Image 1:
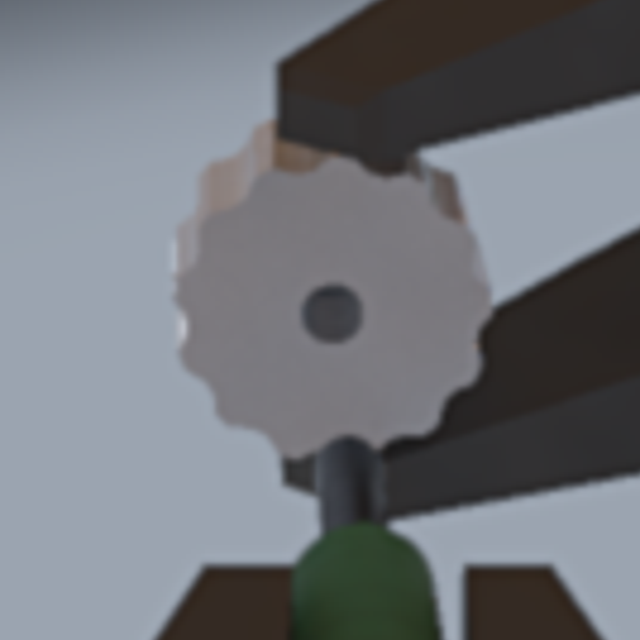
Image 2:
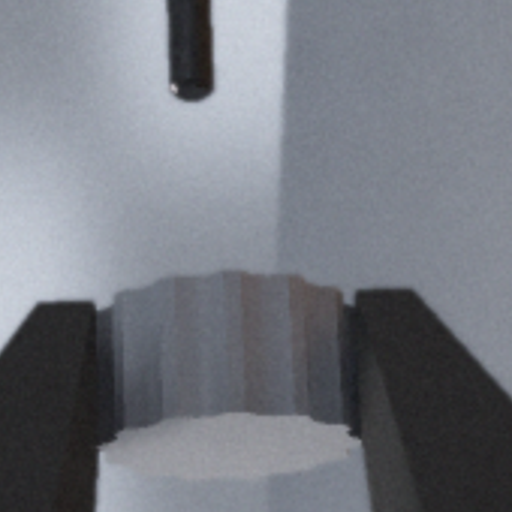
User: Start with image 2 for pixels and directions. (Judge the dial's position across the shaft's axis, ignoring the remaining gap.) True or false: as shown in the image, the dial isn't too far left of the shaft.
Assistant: True
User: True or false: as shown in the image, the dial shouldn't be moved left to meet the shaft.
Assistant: False
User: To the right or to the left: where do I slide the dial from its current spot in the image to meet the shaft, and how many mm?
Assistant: To the left, 2.6 mm
